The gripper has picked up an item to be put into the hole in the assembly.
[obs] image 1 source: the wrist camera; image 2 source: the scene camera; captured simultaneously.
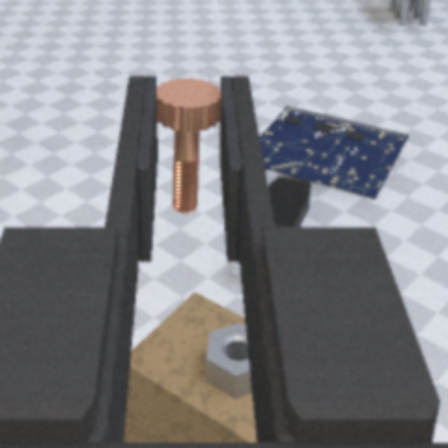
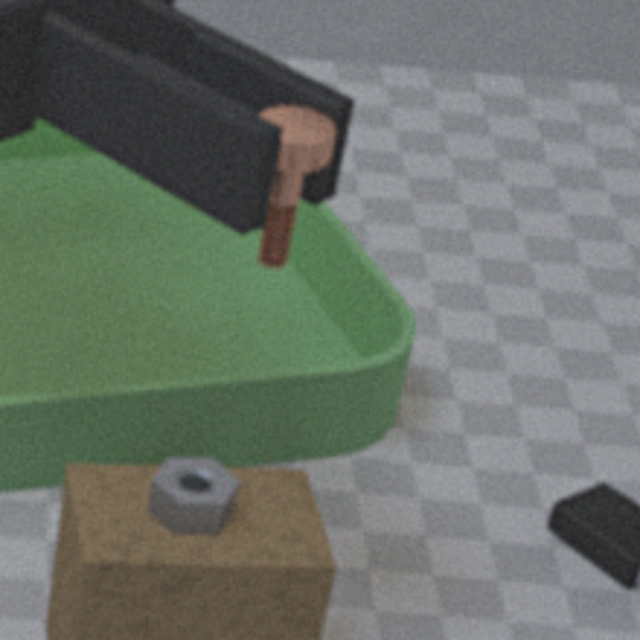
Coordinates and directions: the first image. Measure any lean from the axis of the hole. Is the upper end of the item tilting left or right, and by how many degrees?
Right, 2 degrees

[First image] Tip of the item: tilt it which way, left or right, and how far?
2° to the right

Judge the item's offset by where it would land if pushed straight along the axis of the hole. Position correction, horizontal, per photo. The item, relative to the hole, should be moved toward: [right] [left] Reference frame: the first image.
Right

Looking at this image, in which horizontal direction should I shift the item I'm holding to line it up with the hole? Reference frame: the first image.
To the right.

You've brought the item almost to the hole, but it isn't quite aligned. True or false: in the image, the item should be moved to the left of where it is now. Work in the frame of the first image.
False

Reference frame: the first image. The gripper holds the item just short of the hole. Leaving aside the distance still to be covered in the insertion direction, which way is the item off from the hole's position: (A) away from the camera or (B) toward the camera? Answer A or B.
B

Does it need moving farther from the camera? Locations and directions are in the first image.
Yes.
